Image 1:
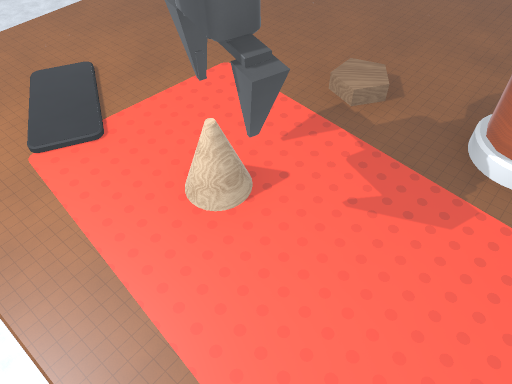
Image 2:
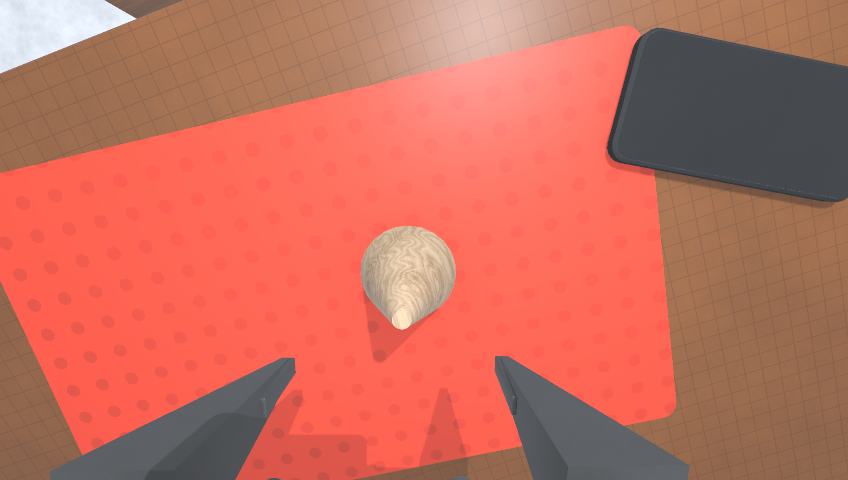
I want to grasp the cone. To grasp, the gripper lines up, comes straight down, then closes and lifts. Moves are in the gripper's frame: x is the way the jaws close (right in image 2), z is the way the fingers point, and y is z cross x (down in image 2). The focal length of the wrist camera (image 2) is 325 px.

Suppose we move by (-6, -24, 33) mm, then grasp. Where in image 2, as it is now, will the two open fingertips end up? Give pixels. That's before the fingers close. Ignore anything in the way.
(306, 278) and (468, 277)

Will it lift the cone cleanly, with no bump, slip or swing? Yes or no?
No
